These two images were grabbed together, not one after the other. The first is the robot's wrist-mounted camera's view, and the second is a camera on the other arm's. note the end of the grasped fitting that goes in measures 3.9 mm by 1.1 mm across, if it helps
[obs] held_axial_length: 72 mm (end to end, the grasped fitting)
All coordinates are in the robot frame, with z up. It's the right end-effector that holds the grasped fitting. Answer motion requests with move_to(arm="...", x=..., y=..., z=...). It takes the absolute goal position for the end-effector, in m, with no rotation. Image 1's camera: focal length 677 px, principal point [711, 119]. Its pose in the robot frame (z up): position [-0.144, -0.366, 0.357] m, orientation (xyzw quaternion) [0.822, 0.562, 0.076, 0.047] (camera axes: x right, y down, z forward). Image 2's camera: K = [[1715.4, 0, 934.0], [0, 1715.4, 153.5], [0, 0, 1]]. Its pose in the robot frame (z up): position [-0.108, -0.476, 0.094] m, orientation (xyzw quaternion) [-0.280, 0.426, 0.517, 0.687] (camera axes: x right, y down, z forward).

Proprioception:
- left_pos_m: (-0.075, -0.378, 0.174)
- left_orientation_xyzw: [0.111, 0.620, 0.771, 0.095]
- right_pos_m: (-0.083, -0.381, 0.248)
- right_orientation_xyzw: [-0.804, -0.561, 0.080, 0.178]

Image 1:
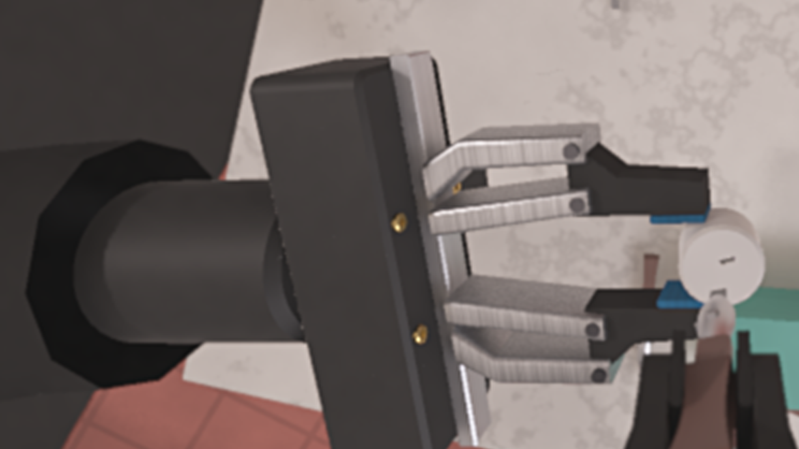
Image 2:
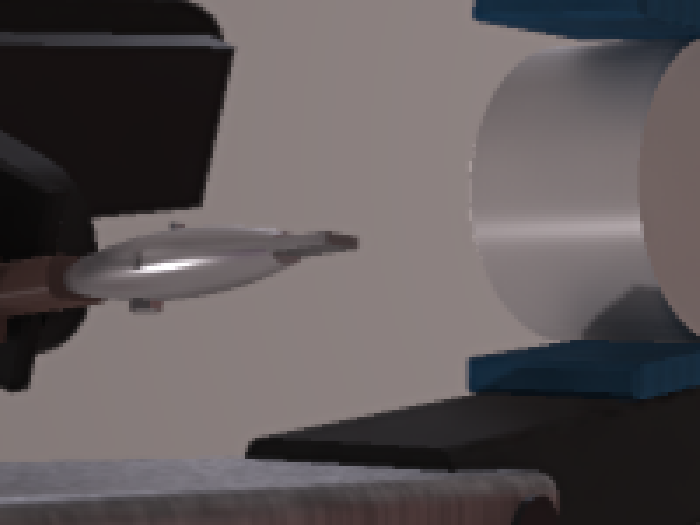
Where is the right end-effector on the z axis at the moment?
0.248 m

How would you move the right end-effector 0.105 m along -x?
move_to(arm="right", x=-0.188, y=-0.381, z=0.248)

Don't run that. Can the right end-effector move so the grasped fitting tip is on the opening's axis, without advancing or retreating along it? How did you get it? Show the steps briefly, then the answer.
Now at (-0.083, -0.381, 0.248)
Move by (0.002, 0.003, 0.000)
x: -0.083 + 0.002 = -0.081
y: -0.381 + 0.003 = -0.378
z: 0.248 + 0.000 = 0.248
Answer: move_to(arm="right", x=-0.081, y=-0.378, z=0.248)
